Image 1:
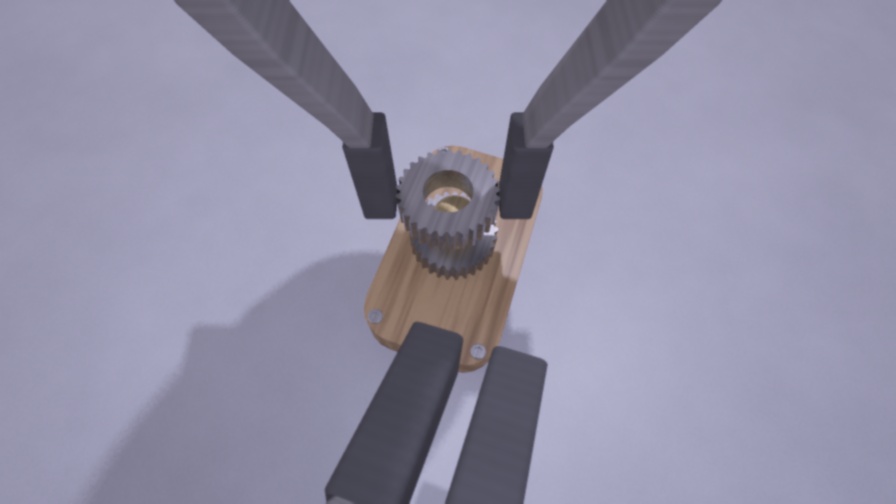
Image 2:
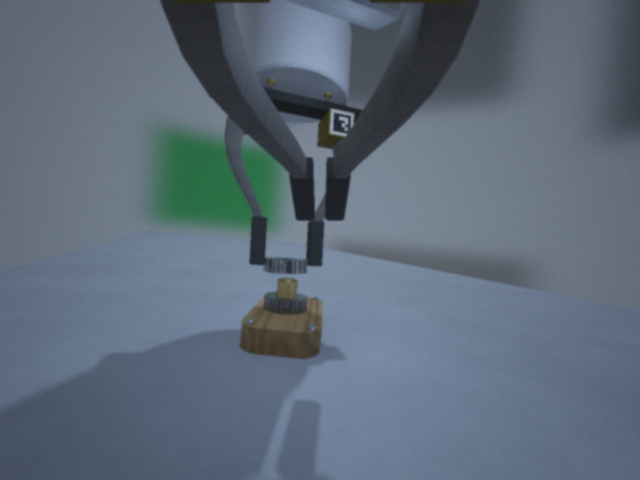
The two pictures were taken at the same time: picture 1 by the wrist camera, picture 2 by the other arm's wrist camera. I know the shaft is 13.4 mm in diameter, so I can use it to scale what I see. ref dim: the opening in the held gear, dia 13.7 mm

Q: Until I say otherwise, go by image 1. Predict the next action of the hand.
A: Tilt the held gear's top 2° right and 3° to the near side, pivoting on its leading end. Shift the held gear 2.3 mm right and 1.1 mm to the far side. Then slide it straight on.
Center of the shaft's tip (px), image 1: [455, 212]
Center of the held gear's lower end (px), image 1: [448, 207]
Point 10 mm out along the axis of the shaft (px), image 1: [457, 194]
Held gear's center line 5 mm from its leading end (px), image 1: [448, 197]
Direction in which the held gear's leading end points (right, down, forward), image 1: [0.00, 0.45, 0.89]
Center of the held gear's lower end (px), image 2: [285, 271]
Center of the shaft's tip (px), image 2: [288, 278]
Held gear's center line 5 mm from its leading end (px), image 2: [285, 263]
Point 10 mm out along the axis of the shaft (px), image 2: [289, 263]
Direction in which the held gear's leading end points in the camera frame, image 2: [-0.05, 1.00, -0.01]
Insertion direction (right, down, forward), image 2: [-0.10, 0.99, 0.02]
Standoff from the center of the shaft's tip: 4.7 mm
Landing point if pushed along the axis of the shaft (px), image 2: [284, 278]
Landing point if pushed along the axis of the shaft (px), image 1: [447, 215]
